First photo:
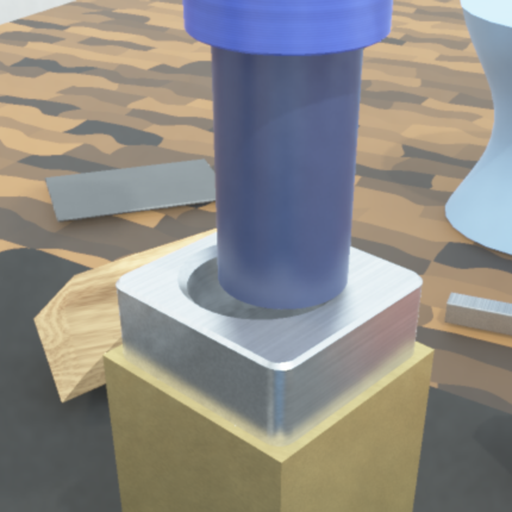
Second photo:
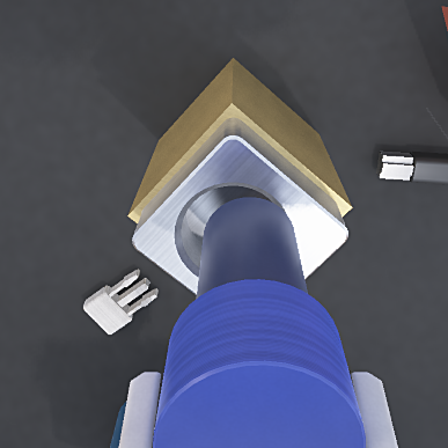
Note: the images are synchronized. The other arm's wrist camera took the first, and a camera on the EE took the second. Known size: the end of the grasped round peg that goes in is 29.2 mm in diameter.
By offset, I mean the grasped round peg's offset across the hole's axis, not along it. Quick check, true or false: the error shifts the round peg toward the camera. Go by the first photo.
True
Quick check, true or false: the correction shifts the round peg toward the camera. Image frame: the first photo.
False
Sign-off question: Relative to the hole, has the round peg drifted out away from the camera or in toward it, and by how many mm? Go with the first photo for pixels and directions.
In toward the camera, 1 mm
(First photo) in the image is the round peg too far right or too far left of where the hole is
too far right
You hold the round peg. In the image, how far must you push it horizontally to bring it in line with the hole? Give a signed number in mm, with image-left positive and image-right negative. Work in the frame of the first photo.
+5 mm
